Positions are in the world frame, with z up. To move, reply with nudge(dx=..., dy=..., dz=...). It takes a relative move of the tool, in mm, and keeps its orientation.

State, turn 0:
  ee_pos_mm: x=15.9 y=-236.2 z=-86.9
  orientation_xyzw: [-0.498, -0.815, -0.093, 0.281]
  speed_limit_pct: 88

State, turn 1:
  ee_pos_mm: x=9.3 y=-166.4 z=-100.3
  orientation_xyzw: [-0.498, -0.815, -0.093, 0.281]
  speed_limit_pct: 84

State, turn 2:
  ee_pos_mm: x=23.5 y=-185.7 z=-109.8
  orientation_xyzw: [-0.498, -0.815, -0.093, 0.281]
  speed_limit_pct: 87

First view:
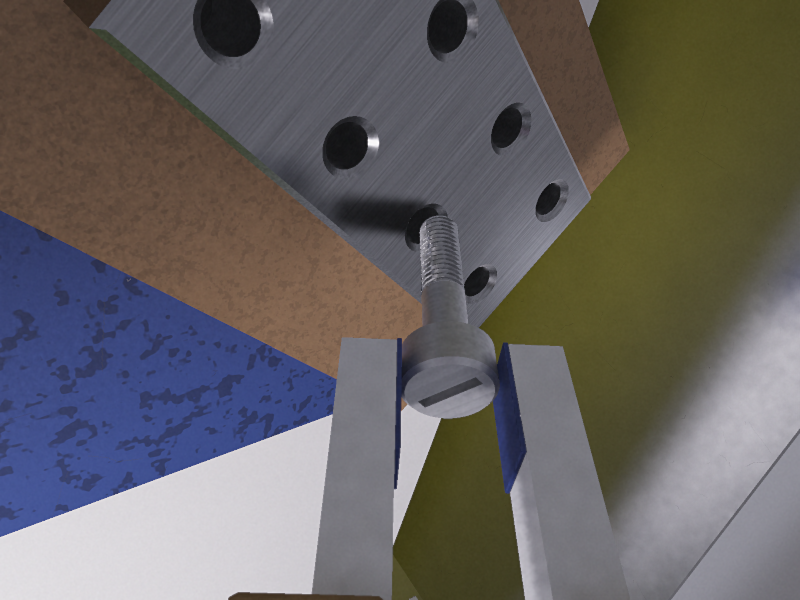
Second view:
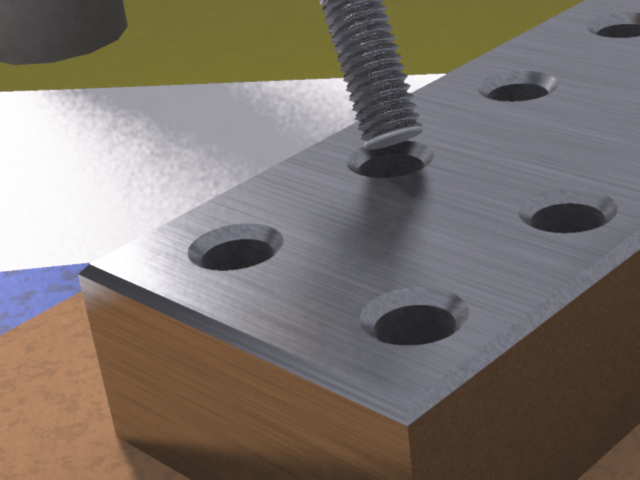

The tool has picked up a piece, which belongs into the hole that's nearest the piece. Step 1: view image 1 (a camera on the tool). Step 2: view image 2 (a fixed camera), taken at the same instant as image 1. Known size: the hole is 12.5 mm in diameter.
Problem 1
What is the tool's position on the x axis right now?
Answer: 23.5 mm
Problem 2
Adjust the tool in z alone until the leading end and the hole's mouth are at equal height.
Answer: nudge(dx=0.0, dy=0.0, dz=-4.3)
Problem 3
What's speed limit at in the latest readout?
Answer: 87%
